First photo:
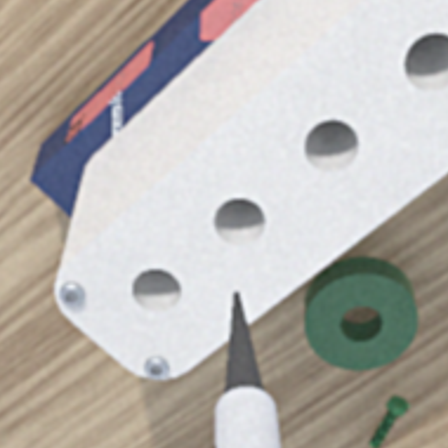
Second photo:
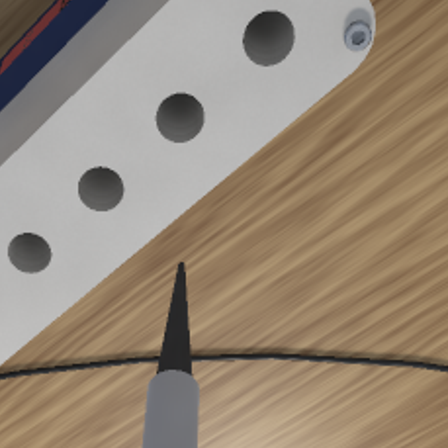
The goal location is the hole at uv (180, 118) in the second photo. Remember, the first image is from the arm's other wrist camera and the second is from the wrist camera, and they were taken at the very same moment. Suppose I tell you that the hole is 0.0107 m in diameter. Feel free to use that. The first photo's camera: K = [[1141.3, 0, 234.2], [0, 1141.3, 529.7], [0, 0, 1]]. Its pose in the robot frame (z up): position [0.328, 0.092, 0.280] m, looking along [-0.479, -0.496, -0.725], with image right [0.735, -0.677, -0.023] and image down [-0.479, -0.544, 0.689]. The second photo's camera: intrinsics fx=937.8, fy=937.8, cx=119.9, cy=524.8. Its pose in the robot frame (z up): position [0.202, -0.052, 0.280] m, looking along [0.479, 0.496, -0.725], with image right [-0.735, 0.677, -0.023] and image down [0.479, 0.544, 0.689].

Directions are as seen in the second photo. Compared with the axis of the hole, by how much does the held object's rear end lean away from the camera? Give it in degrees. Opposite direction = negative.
5
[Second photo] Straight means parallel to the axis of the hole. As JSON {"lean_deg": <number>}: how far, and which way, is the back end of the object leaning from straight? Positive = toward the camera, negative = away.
{"lean_deg": -5}
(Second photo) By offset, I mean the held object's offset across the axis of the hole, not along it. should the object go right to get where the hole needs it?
yes
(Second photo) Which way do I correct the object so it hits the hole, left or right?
right
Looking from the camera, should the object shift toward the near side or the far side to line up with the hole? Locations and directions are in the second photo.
Near side
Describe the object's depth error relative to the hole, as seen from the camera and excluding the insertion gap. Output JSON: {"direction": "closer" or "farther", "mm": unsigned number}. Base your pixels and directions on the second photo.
{"direction": "farther", "mm": 11.0}
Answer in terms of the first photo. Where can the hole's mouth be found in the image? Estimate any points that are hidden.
(239, 222)
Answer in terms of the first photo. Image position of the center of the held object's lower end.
(236, 294)
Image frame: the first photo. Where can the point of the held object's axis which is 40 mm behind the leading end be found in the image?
(246, 426)
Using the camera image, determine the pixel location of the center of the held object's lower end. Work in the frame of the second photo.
(181, 265)
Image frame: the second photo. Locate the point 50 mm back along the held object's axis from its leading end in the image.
(169, 445)
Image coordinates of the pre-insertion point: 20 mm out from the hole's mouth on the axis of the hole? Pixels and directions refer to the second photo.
(182, 155)
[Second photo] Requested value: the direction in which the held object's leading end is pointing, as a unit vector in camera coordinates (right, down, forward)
[0.08, -0.75, 0.66]
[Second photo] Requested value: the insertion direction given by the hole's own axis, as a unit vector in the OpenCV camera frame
[0.02, -0.69, 0.72]
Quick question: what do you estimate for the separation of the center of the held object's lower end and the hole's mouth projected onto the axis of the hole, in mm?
44.9 mm
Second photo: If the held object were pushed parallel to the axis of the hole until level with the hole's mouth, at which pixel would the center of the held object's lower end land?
(176, 168)
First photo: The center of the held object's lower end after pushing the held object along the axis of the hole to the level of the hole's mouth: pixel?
(241, 170)
